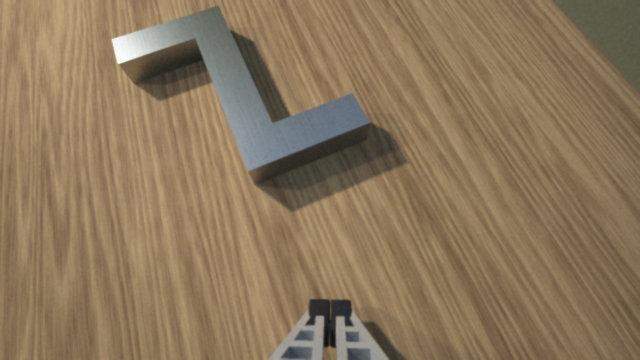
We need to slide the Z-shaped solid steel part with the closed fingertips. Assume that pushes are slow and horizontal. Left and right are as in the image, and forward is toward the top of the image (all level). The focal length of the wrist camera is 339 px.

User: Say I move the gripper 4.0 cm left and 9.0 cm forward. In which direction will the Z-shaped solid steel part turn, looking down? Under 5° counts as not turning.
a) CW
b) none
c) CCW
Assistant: b
